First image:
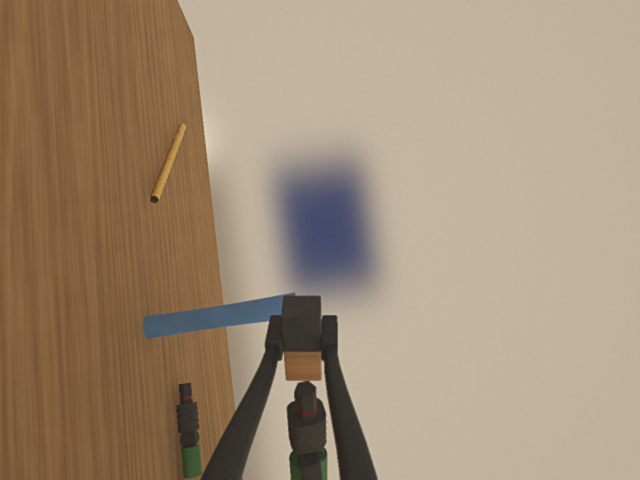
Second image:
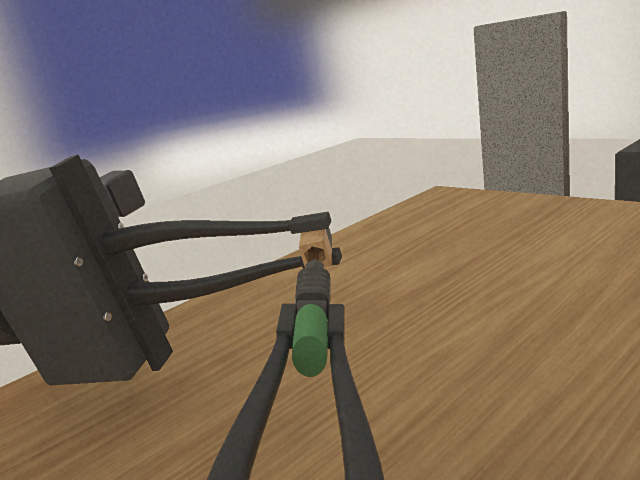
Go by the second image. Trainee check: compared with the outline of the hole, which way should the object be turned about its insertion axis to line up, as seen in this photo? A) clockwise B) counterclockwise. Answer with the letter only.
B
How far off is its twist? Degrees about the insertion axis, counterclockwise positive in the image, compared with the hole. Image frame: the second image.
-15
